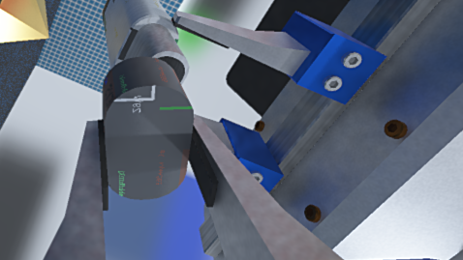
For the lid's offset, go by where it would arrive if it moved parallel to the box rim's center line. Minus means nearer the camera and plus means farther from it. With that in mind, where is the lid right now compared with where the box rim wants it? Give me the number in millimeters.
-2.9 mm
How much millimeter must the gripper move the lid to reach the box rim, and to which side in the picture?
5.9 mm to the right
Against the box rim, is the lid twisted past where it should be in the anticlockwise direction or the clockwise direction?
anticlockwise
